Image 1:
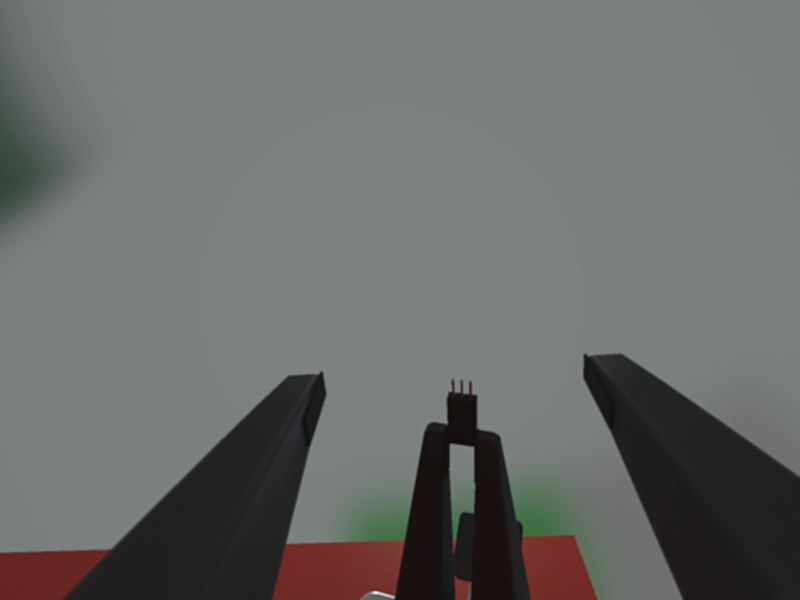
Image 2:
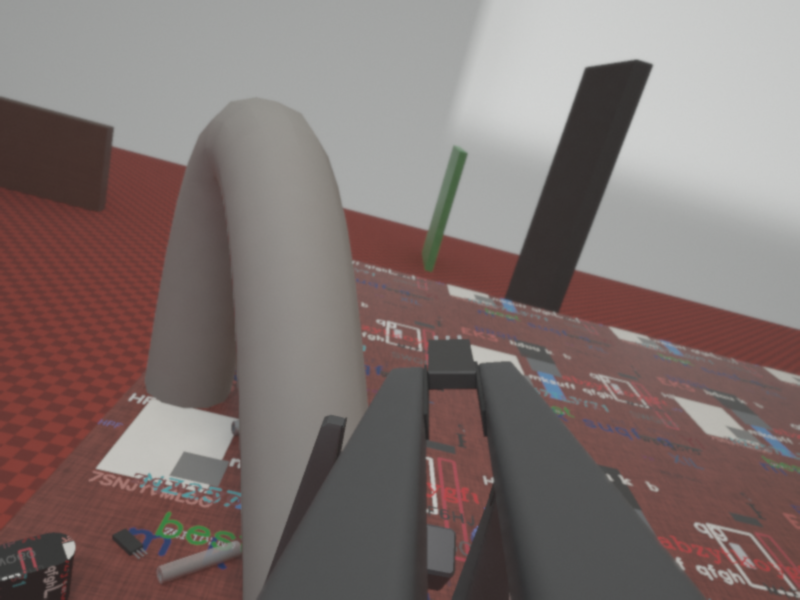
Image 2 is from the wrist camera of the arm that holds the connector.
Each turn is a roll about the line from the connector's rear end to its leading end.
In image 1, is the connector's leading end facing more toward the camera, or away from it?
toward
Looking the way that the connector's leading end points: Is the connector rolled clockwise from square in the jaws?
yes
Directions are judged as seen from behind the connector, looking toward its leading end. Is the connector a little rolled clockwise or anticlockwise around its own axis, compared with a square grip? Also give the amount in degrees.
4° clockwise
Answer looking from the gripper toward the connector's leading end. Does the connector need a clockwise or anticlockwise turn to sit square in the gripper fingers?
anticlockwise
